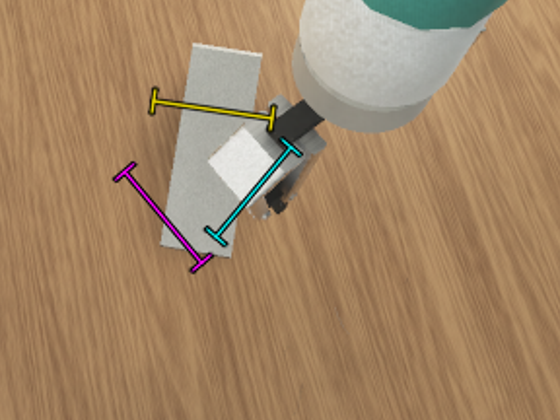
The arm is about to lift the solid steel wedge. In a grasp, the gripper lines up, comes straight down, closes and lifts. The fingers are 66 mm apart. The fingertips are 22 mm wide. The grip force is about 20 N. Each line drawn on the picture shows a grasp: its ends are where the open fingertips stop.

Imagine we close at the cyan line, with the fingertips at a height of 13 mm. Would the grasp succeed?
No.
